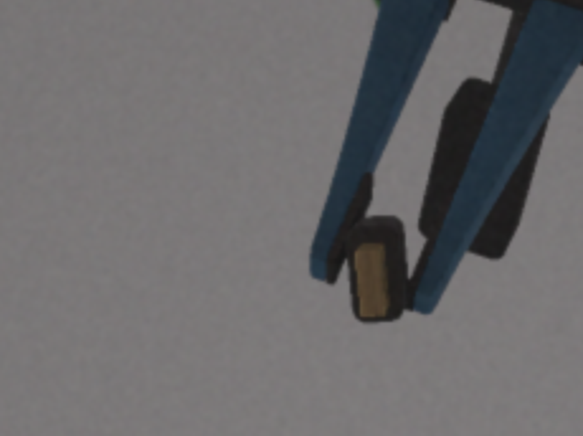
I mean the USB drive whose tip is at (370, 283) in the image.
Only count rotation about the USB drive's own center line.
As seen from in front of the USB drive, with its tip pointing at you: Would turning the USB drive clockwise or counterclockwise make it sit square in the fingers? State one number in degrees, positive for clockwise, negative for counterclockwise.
21

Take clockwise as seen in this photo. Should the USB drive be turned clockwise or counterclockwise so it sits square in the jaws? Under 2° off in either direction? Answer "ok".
clockwise

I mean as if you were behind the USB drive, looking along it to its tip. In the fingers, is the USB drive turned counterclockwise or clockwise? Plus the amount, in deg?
21° clockwise

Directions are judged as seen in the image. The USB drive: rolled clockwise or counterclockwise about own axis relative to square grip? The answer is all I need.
counterclockwise
